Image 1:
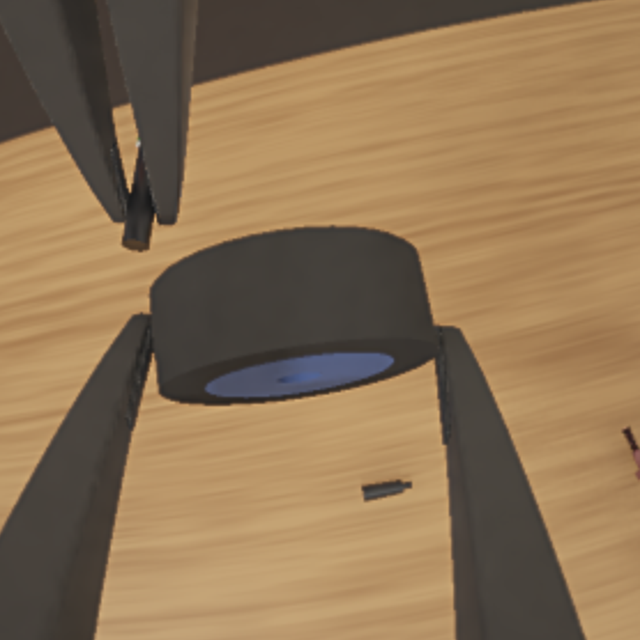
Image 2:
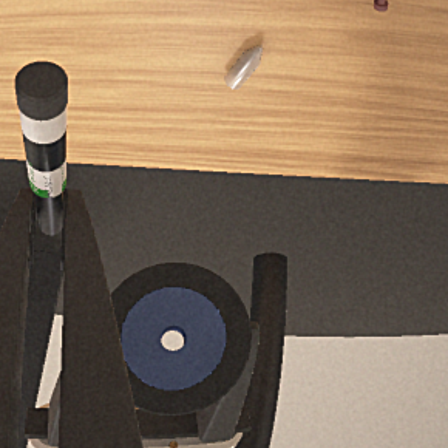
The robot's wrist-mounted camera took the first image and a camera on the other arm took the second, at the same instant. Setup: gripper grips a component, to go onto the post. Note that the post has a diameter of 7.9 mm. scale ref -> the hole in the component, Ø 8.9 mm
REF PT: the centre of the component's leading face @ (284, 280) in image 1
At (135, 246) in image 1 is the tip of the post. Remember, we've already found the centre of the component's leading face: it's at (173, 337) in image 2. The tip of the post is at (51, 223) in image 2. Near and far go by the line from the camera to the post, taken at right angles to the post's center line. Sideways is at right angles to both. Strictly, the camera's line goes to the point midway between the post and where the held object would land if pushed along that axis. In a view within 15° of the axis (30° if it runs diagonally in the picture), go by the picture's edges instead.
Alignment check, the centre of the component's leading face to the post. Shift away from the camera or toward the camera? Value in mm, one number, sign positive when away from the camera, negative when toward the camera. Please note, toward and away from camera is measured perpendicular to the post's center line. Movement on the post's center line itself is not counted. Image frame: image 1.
41.9
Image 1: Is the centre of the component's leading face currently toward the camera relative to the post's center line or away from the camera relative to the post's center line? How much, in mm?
41.9 mm toward
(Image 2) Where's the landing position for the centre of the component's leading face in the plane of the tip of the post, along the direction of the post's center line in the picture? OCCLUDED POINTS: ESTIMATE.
(188, 329)
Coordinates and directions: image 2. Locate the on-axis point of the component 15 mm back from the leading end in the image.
(172, 340)
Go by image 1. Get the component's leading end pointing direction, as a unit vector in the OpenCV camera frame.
[-0.16, -0.92, 0.35]
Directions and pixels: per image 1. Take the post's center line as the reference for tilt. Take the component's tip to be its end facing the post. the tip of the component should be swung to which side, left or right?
right
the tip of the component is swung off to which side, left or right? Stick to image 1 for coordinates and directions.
left
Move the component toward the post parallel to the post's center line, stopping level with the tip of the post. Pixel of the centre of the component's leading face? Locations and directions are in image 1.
(290, 190)
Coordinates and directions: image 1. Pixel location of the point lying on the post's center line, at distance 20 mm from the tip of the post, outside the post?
(124, 316)
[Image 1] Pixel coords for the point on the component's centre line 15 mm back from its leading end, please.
(295, 350)
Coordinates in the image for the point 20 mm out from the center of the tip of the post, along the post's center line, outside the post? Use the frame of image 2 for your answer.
(52, 243)
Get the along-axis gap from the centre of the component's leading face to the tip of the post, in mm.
21.0
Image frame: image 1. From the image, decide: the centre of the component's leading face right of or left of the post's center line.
right
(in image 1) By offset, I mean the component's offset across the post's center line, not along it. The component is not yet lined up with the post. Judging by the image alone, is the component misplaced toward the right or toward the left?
Toward the right
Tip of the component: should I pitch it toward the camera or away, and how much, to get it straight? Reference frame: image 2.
Away, 6.9°
